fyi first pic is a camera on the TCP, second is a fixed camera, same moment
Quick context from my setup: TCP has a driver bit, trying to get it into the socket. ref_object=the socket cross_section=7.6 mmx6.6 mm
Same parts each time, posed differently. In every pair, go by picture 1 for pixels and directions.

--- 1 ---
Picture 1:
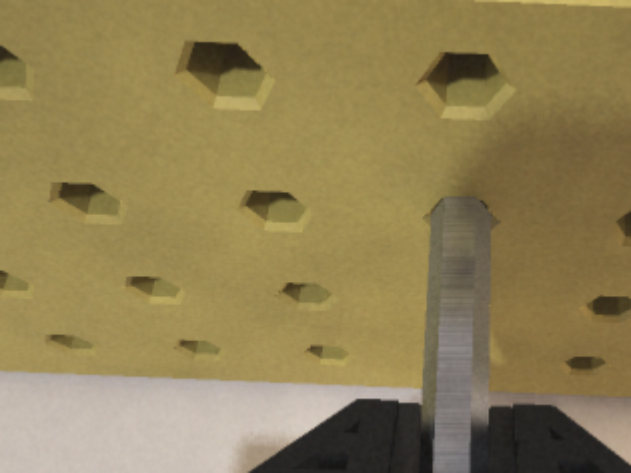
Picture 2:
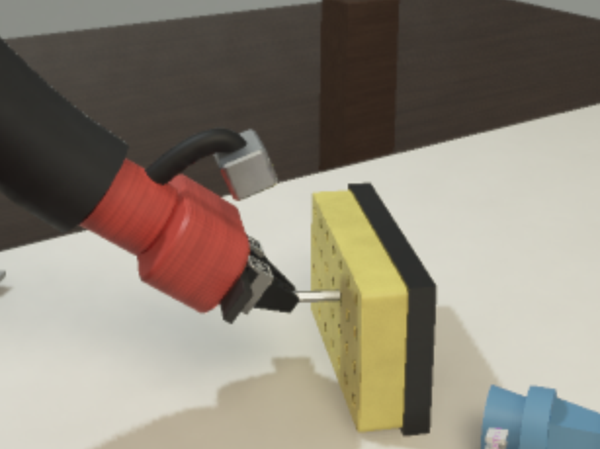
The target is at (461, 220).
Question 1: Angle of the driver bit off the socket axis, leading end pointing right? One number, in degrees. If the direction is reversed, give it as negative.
-1

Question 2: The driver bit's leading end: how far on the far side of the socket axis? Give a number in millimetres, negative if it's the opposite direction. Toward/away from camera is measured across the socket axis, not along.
-2

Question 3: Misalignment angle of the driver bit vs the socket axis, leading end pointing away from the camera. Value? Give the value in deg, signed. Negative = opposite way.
+3
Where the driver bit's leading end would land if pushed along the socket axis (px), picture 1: (461, 208)

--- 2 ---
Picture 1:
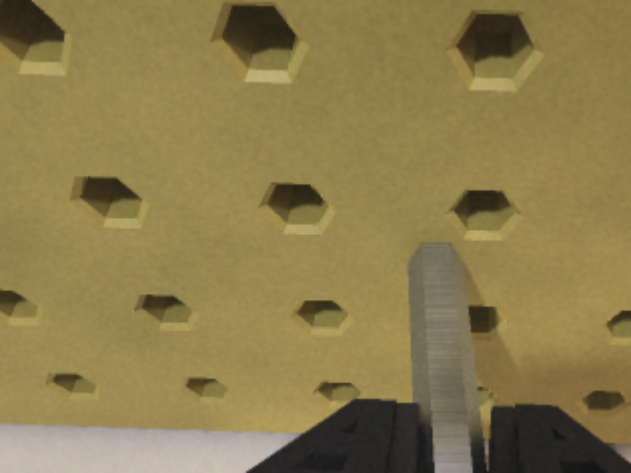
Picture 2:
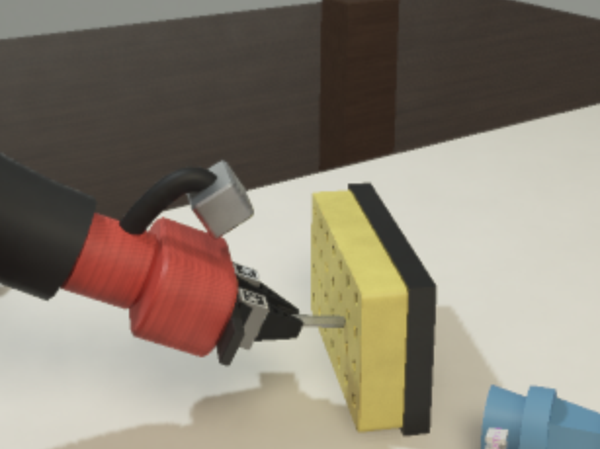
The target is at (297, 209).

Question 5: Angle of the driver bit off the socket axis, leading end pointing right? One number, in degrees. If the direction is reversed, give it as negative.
-3

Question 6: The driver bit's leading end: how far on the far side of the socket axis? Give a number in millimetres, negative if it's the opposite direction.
+4

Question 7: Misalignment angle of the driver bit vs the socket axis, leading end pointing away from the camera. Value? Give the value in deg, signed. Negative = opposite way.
+11
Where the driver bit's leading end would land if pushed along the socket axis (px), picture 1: (435, 255)

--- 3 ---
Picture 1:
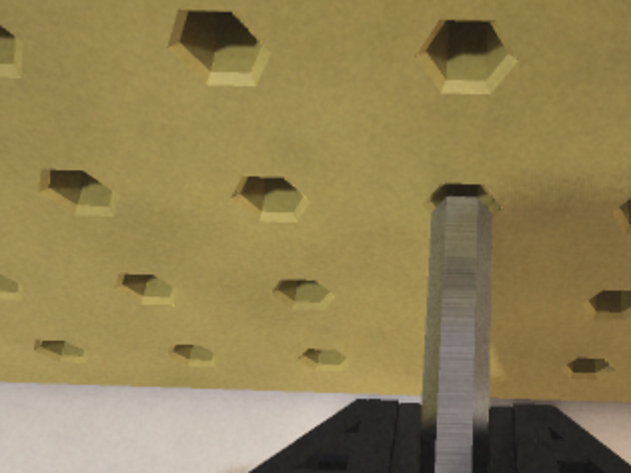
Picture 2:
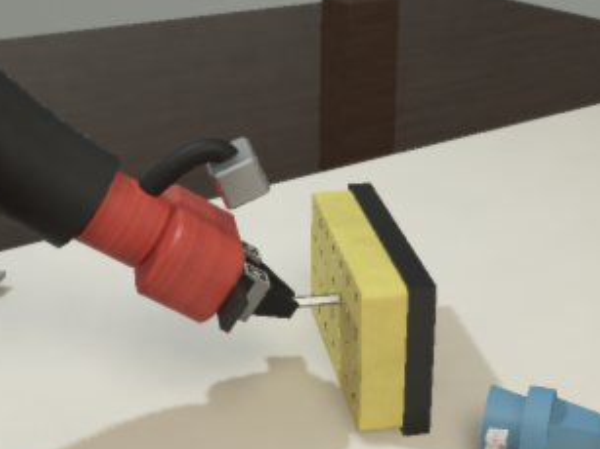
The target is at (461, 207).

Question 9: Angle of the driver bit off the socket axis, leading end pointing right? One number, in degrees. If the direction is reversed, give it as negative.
0

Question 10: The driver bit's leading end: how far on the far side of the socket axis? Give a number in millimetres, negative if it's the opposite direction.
0

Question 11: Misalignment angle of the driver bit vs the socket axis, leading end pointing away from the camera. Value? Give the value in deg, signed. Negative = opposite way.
0
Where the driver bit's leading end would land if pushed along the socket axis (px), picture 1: (461, 207)

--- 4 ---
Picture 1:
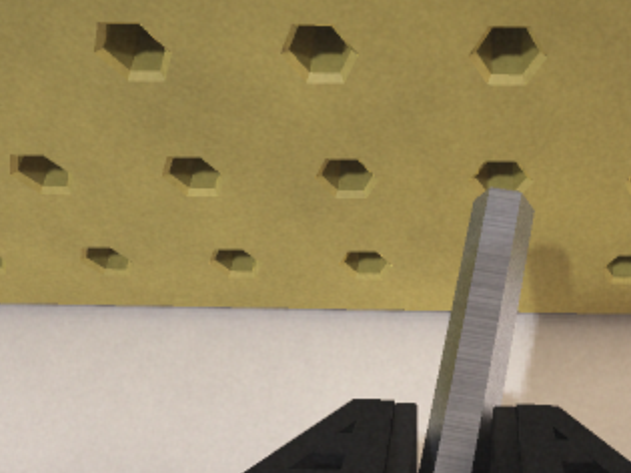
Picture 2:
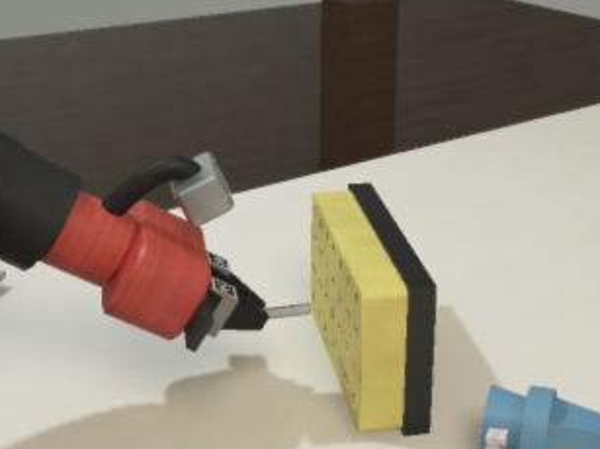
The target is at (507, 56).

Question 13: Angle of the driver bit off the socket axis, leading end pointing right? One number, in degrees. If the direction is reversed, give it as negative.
+9

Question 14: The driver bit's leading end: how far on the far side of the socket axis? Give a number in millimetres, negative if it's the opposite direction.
+5

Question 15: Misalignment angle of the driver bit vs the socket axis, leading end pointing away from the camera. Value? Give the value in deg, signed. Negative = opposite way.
-7
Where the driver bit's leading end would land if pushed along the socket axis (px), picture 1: (504, 89)

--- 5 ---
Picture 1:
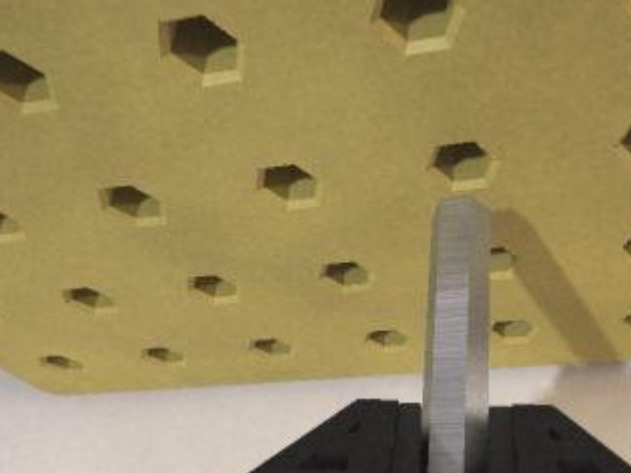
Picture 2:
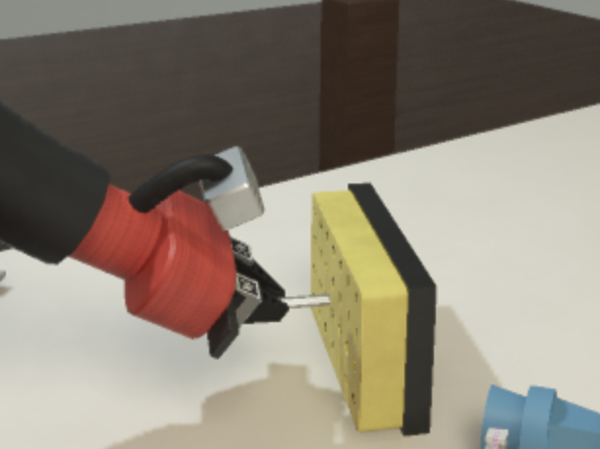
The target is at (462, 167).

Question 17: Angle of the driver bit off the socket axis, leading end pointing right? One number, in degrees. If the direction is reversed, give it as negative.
0

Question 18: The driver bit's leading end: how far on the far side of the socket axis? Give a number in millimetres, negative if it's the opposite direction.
0

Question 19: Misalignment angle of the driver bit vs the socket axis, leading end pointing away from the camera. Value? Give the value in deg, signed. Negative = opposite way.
0
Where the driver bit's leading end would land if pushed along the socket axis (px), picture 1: (462, 167)
